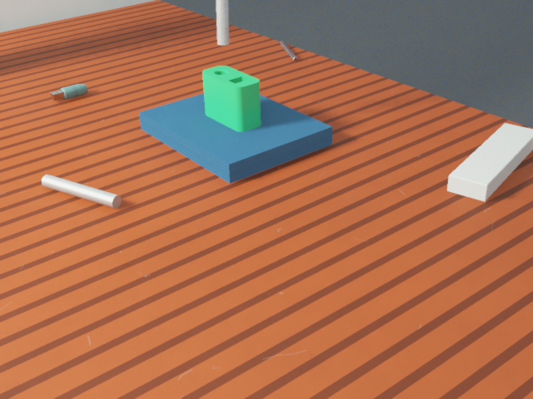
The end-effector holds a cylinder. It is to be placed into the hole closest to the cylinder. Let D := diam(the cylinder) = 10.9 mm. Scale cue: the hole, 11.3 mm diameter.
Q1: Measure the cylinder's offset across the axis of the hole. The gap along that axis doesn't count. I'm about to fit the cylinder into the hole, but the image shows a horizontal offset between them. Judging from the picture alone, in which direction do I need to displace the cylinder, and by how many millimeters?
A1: Left, 3.9 mm.

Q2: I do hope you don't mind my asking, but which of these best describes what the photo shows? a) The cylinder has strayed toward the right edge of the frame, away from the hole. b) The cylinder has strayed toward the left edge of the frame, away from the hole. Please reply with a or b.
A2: a

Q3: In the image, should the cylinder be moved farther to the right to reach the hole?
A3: No
